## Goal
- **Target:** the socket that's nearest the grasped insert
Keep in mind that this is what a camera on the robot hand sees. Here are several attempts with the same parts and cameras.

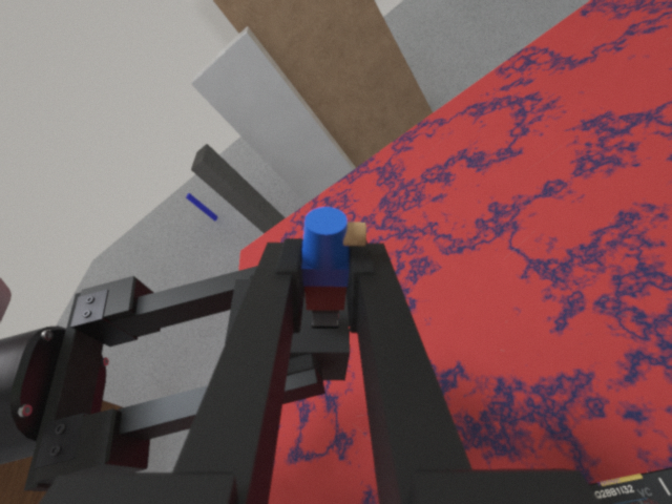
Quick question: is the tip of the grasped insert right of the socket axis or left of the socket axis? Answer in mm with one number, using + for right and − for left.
0.0

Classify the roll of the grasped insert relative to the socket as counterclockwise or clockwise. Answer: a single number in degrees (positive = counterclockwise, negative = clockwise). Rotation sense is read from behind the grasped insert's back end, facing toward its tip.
0

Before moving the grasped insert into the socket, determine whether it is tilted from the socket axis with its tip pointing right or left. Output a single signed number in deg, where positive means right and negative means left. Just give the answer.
0
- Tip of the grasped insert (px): x=325, y=320

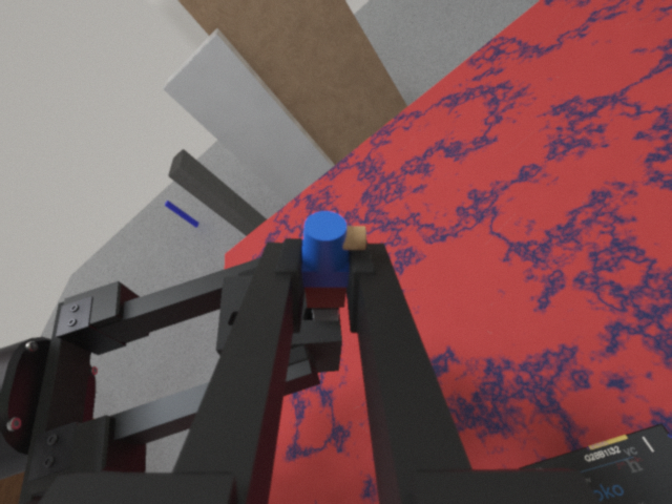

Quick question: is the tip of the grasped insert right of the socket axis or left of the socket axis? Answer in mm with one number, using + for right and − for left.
4.4

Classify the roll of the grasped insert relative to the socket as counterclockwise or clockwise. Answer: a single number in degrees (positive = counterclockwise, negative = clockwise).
-4

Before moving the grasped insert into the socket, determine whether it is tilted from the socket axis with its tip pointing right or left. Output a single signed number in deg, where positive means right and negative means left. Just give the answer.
0
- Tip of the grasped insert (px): x=325, y=315

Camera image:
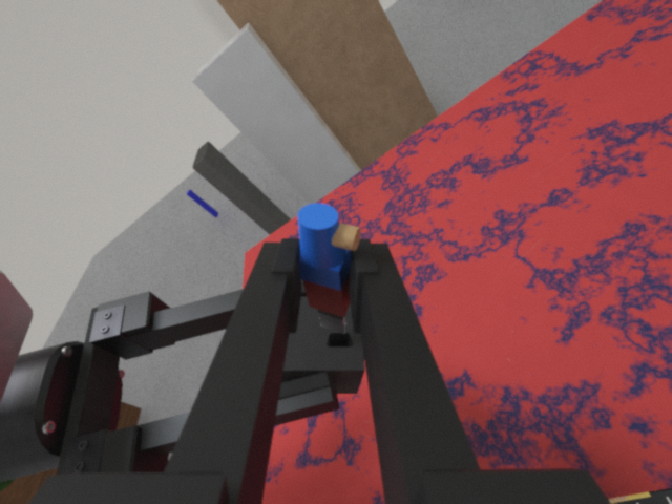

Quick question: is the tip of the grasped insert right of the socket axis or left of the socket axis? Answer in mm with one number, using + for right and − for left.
-2.8

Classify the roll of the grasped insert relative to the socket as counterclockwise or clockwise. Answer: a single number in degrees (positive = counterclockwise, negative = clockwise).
-21

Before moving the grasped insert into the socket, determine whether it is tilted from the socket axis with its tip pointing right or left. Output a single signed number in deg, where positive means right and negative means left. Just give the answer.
6
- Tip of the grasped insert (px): x=334, y=325
